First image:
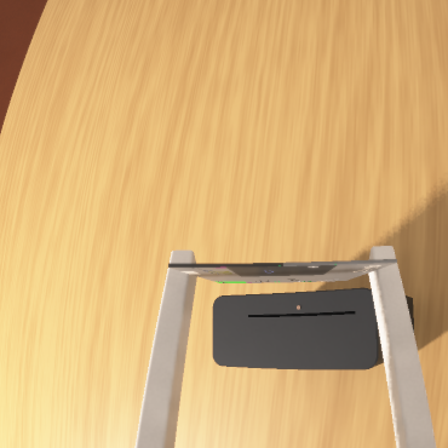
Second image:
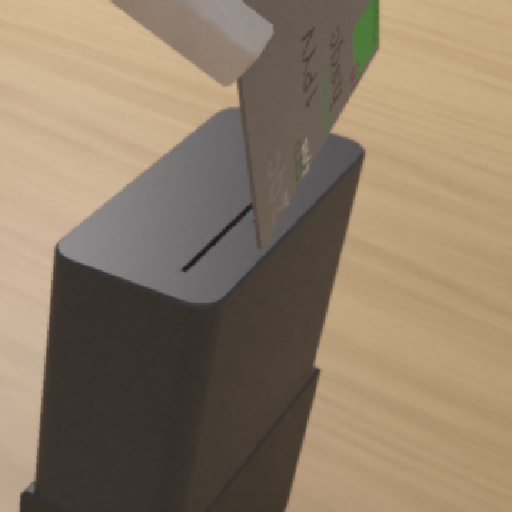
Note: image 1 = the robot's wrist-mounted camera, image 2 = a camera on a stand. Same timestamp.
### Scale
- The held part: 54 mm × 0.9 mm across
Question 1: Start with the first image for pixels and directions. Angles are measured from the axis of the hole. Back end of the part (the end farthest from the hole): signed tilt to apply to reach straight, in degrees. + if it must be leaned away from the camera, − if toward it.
25°
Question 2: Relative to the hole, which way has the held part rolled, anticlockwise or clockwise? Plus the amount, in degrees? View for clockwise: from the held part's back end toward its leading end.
0°
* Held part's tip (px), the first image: x=283, y=281
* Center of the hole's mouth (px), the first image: x=298, y=314
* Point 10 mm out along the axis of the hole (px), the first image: x=290, y=314
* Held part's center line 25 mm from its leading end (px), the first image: x=282, y=278
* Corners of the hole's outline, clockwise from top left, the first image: x=249, y=314, x=353, y=311, x=353, y=314, x=249, y=317
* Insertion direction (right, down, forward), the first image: [0.46, 0.24, 0.86]
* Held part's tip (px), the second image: x=320, y=145
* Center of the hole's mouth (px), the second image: x=241, y=215
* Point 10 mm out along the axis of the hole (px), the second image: x=249, y=171
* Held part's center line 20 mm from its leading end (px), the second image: x=316, y=68
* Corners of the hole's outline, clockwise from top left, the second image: x=182, y=268, x=288, y=166, x=293, y=168, x=188, y=270
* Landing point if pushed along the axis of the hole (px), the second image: x=300, y=239
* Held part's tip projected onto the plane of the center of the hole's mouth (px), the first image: x=301, y=285
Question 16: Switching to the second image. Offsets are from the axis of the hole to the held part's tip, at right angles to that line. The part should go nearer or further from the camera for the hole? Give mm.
Further, 5.8 mm.
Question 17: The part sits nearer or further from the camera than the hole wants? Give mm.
Nearer, 5.8 mm.
